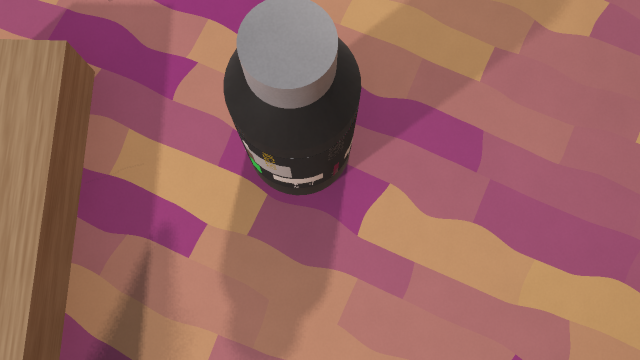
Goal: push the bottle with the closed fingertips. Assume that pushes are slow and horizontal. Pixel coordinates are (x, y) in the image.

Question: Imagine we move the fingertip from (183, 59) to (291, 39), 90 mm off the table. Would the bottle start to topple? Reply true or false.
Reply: true
